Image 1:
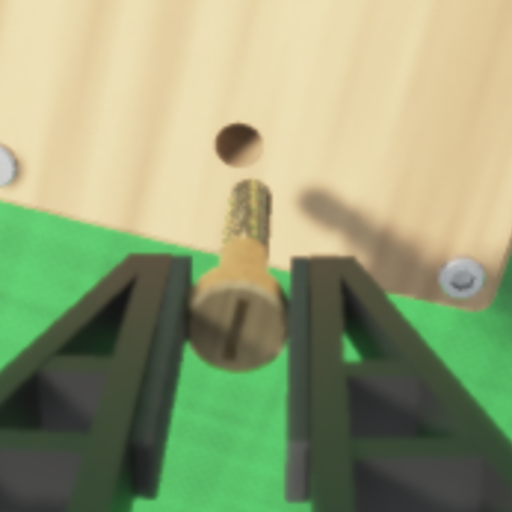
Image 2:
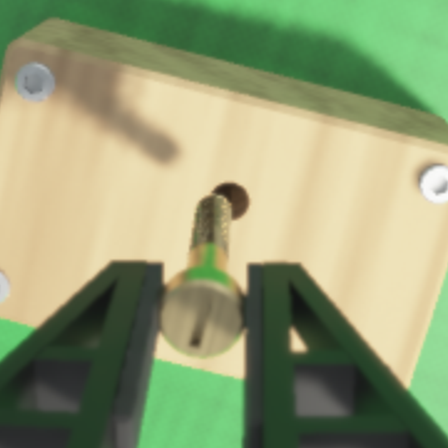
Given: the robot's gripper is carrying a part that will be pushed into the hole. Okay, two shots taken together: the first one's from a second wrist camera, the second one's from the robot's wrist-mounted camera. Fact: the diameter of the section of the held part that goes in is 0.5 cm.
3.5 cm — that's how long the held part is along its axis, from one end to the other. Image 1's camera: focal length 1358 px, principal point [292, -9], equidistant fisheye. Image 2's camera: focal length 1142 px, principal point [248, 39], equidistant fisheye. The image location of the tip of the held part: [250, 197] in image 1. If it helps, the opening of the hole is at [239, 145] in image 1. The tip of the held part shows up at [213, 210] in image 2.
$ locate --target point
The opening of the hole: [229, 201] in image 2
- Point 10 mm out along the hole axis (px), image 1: [234, 178]
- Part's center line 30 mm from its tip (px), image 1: [238, 308]
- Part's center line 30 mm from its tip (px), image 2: [203, 303]
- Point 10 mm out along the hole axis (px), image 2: [227, 221]
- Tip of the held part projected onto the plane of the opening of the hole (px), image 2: [216, 189]
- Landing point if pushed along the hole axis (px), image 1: [254, 159]

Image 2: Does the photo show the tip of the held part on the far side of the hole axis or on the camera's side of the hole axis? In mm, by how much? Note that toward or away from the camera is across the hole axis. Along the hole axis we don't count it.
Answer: Camera's side, 1.7 mm

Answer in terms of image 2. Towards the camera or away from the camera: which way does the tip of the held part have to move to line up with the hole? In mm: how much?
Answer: Away, 1.7 mm

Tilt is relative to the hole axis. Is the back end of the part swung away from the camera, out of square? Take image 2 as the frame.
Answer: Yes

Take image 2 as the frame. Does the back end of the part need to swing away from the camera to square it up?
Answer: No

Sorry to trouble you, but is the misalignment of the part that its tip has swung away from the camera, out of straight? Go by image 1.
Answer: Yes
